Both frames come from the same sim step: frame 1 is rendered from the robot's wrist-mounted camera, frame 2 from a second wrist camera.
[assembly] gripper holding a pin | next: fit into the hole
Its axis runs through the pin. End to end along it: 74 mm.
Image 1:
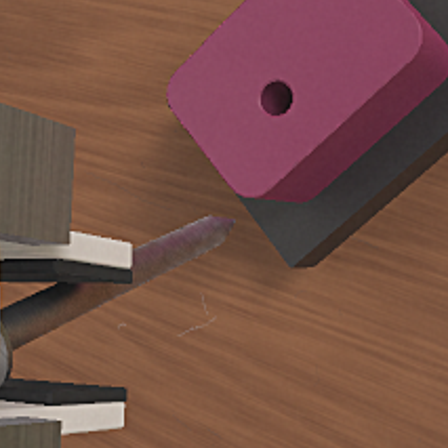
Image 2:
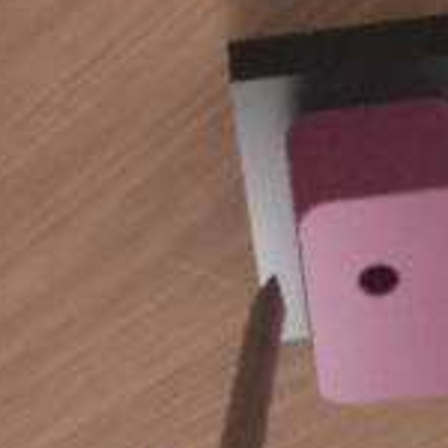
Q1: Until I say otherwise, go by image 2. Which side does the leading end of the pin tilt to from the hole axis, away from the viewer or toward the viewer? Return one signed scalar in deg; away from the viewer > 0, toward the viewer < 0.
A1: 10.1

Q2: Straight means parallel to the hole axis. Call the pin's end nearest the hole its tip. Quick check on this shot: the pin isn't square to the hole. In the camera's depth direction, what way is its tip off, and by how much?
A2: Away from the camera, 10.1°

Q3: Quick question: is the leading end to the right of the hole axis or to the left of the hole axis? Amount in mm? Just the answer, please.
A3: Left, 18 mm

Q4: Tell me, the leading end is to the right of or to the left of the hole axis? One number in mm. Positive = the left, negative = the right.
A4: 18

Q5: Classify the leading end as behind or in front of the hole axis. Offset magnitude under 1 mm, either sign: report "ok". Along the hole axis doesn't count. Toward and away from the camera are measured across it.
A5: In front
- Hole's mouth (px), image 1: [275, 98]
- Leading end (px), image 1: [233, 221]
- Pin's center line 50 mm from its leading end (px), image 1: [80, 294]
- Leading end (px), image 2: [274, 276]
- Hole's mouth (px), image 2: [378, 280]
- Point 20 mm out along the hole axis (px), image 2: [397, 365]
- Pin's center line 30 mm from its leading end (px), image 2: [250, 402]
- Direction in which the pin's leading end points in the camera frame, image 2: [0.21, -0.39, 0.90]
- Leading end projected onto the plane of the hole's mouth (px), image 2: [267, 216]
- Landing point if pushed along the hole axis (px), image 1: [265, 222]

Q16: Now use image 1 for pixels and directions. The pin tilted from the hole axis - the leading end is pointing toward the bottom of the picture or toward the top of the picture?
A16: Up
